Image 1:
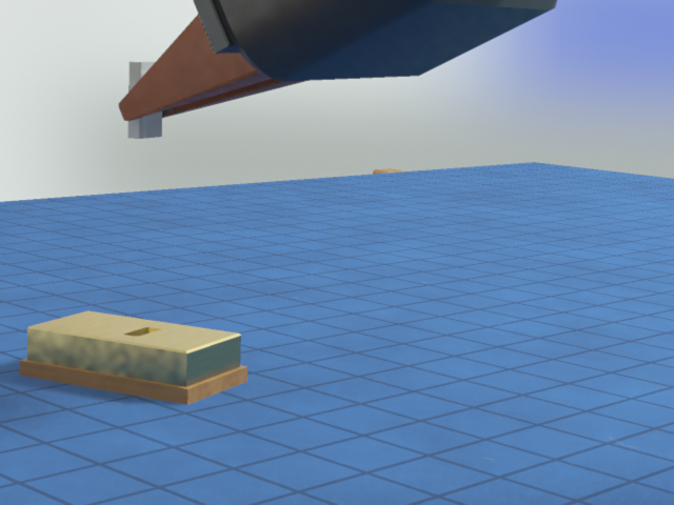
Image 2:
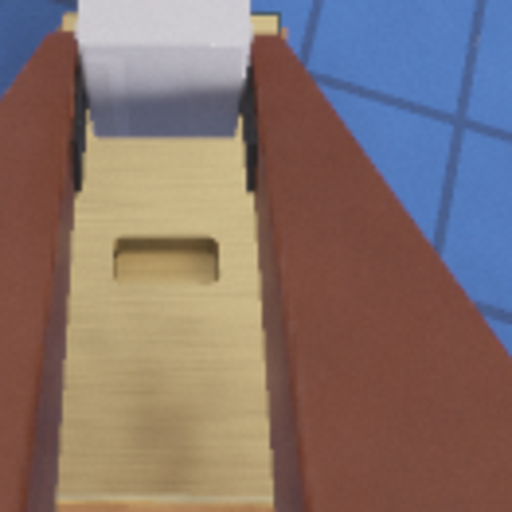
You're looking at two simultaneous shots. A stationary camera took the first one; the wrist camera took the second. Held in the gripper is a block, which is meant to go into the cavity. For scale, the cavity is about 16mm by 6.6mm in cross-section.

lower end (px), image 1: [145, 137]
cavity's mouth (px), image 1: [142, 331]
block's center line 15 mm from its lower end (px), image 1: [145, 95]
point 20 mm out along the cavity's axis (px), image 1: [143, 278]
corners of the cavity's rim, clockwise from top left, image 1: [122, 334], [147, 326], [162, 329], [137, 336]
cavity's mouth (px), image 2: [166, 260]
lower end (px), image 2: [164, 112]
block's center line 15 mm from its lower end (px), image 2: [164, 63]
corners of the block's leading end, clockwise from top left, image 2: [93, 86], [235, 87], [237, 139], [92, 138]
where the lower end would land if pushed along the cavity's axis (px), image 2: [166, 259]
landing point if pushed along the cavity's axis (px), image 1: [142, 331]
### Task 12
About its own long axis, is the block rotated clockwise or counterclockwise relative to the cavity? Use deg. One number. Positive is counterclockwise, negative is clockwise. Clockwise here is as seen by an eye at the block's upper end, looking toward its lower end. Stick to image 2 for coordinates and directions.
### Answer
0
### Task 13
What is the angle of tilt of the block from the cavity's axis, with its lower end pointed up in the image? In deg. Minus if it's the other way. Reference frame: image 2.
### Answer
0
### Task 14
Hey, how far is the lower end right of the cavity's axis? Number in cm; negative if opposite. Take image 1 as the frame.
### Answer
0.0
